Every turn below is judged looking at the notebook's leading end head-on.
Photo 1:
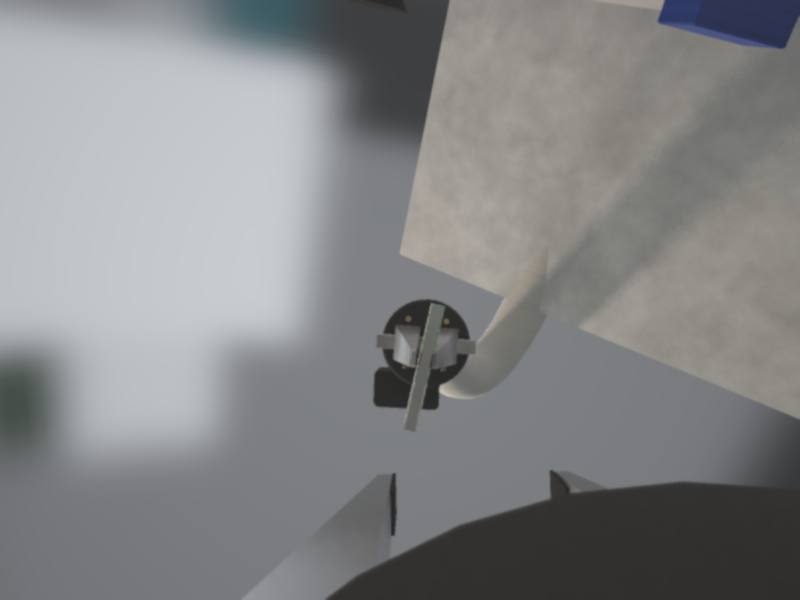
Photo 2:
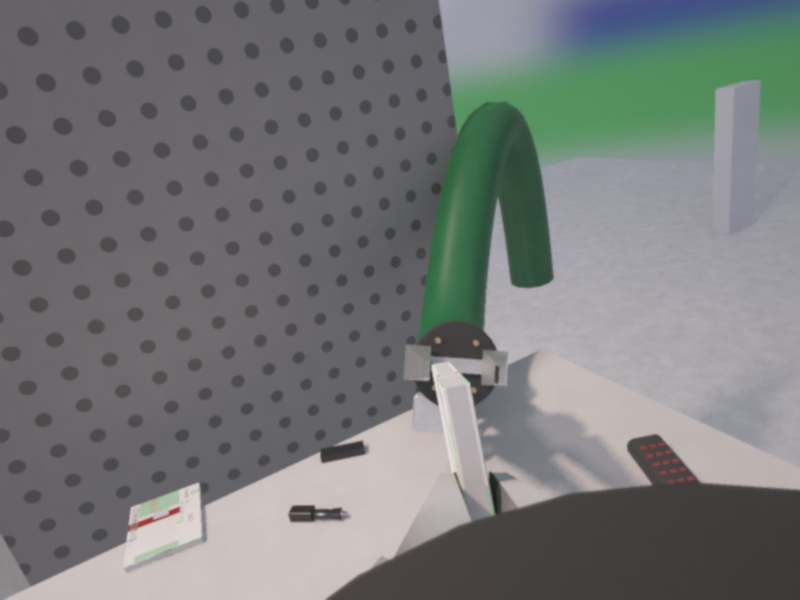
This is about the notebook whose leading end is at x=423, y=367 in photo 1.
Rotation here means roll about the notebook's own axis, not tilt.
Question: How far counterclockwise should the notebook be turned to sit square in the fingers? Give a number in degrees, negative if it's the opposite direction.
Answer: 9
